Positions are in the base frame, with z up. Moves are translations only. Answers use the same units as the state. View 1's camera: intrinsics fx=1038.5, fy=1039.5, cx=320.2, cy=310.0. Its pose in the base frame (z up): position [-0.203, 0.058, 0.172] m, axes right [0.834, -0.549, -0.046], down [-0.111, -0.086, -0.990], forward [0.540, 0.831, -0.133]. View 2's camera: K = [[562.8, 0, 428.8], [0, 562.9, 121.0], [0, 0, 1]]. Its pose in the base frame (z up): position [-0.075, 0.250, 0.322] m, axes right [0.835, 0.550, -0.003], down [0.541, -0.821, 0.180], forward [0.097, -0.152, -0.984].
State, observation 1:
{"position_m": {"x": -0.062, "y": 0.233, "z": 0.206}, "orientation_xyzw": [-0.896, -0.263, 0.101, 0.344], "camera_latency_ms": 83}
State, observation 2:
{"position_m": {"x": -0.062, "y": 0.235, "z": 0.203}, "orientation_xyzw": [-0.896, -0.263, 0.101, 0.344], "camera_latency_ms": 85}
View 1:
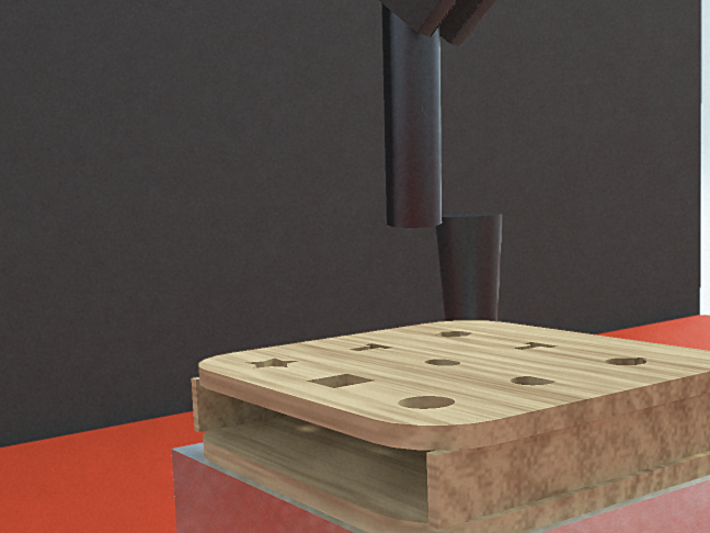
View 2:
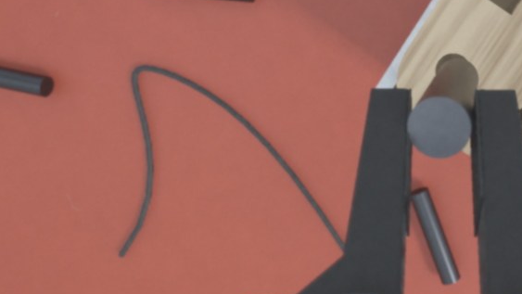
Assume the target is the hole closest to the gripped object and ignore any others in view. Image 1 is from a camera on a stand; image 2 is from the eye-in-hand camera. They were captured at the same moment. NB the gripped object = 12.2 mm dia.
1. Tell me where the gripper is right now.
{"x": -0.062, "y": 0.235, "z": 0.203}
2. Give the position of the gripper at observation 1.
{"x": -0.062, "y": 0.233, "z": 0.206}
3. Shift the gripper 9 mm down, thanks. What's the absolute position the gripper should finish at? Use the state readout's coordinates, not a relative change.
{"x": -0.062, "y": 0.235, "z": 0.194}
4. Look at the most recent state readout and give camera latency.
85 ms
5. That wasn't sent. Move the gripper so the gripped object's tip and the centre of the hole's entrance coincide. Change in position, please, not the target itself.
{"x": 0.001, "y": -0.001, "z": -0.041}
